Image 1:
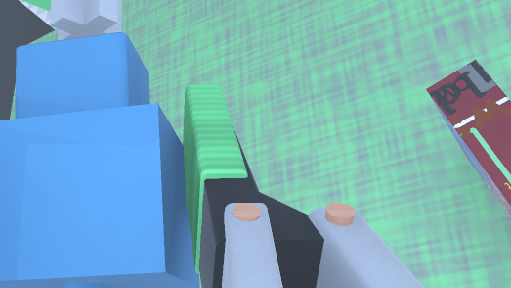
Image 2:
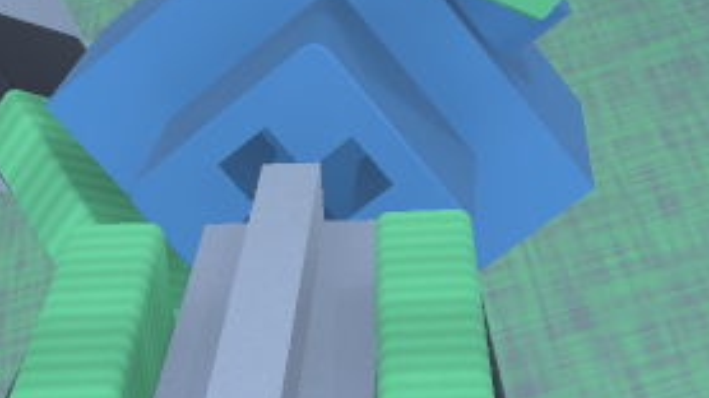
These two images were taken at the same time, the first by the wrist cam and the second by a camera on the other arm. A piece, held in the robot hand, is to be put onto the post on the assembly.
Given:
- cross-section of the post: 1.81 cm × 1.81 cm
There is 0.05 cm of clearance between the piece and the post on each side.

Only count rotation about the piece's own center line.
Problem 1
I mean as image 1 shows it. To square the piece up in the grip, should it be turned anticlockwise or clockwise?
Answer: clockwise
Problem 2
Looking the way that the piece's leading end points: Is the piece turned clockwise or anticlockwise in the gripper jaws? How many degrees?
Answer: anticlockwise, 13 degrees
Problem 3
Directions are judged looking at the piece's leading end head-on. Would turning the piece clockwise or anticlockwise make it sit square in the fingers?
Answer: anticlockwise
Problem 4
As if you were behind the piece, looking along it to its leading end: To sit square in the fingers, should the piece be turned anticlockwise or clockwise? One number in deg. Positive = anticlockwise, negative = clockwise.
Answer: -13
